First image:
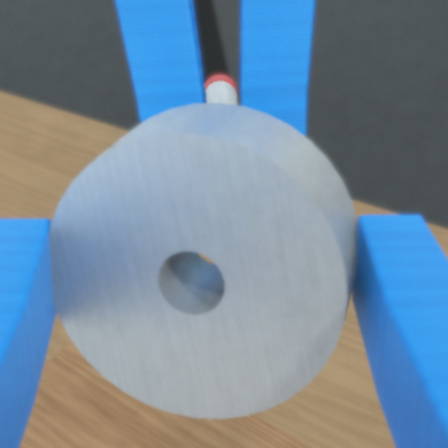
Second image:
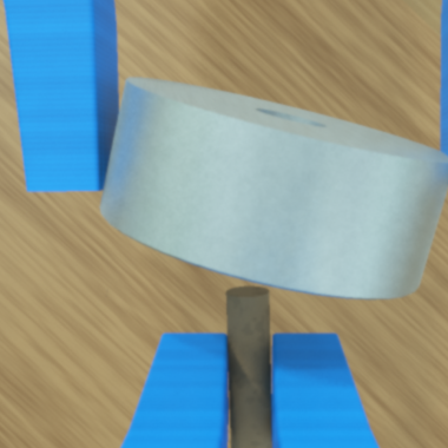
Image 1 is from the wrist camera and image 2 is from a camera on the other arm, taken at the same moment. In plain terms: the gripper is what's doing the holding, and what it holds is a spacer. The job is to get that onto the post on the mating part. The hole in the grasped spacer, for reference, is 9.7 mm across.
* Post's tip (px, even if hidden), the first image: (232, 243)
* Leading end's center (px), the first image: (220, 237)
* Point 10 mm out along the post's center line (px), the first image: (234, 268)
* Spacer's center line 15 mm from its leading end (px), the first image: (195, 277)
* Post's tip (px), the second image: (247, 291)
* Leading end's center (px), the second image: (260, 243)
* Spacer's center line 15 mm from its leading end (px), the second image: (287, 133)
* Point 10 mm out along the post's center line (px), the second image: (245, 221)
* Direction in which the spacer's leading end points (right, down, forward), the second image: [-0.23, 0.94, 0.24]
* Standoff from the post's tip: 7.9 mm
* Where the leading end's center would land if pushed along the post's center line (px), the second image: (261, 299)
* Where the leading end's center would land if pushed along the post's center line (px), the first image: (219, 219)
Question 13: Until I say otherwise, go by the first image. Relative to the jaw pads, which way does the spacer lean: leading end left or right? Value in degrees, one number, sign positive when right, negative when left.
15
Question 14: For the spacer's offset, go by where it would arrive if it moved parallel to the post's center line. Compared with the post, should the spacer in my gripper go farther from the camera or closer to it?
It should go farther from the camera.
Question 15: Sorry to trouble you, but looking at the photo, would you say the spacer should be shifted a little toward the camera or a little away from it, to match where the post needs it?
away
